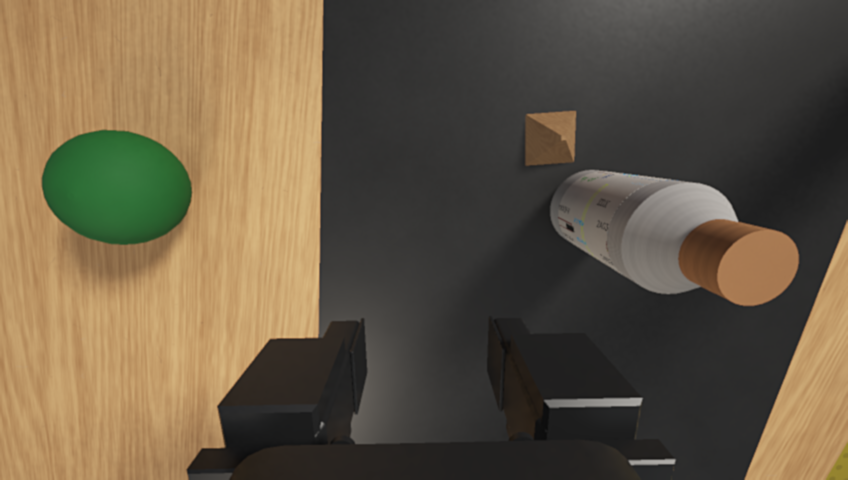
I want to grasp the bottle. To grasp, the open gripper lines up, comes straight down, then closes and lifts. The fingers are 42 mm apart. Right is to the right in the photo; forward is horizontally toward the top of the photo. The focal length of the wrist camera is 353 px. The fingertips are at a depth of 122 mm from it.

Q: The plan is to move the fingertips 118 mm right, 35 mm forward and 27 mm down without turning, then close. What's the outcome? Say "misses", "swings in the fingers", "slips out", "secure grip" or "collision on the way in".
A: secure grip

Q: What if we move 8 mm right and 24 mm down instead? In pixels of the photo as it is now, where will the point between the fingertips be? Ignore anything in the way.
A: [446, 312]

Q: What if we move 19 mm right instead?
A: [482, 344]
